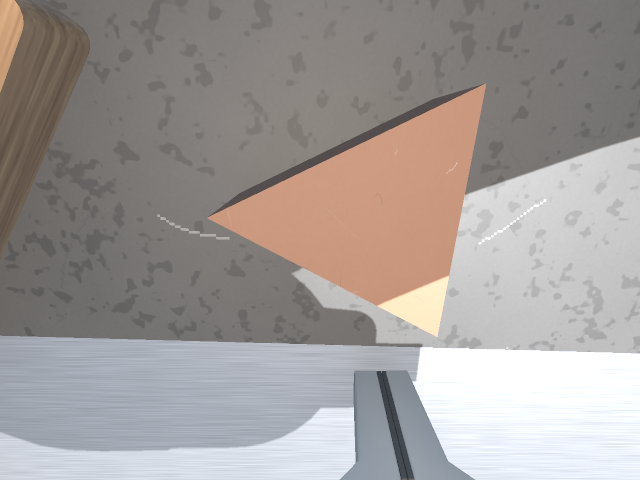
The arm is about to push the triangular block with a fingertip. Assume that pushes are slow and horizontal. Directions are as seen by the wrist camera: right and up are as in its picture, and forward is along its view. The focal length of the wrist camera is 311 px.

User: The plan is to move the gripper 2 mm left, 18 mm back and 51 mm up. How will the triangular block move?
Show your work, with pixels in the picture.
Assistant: The push goes from (380, 382) to (387, 217).
In the picture, it goes mostly up.
The center of mass is at (365, 208). Projected to the push's height, it's at (362, 202).
The push's line passes right of the center of mass.
Pushing up, right of the center of mass, turns it counterclockwise.
Answer: It slides, and turns counterclockwise by about 30° (seen from above).
